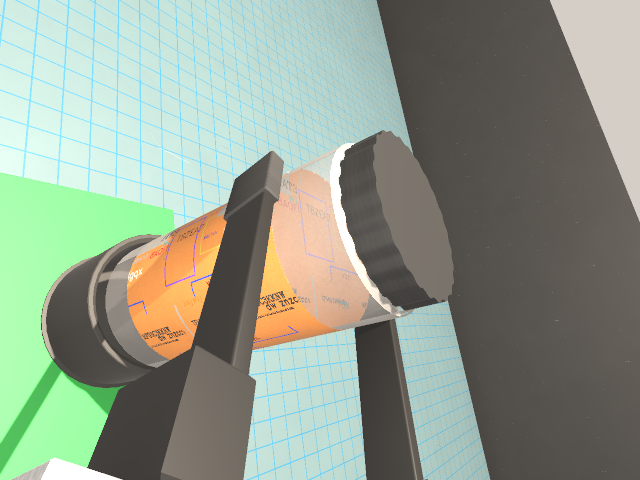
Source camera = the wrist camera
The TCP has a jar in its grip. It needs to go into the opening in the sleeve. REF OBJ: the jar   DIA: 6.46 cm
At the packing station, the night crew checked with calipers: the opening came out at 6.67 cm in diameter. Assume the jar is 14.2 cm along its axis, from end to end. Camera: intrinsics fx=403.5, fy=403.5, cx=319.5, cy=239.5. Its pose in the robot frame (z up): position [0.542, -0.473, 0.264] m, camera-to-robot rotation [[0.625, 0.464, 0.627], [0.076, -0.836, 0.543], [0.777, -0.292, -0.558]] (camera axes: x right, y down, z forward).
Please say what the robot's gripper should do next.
Tilt the jar's tail end 3° closer to the camera, pivoting on its leading end. Move the jar 2.2 mm up in the image and 2.0 mm farther from the camera. Then guide it straight in.
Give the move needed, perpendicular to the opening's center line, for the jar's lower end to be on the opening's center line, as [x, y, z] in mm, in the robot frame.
[0.1, 3.0, 0.0]
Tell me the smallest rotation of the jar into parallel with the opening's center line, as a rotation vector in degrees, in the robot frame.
[2, -2, 0]
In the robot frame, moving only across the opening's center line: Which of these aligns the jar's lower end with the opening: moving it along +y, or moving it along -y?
+y
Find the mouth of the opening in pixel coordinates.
(162, 301)
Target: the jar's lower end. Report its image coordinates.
(165, 304)
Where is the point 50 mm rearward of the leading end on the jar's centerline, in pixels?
(231, 280)
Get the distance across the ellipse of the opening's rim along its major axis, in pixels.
126 px
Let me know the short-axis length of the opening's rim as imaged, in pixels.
114 px
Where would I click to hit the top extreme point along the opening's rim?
(141, 242)
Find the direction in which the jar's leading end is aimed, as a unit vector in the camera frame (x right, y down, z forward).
[-0.81, 0.30, 0.51]
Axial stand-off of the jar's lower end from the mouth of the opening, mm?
4.0 mm
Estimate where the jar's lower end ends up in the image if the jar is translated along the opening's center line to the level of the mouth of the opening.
(160, 306)
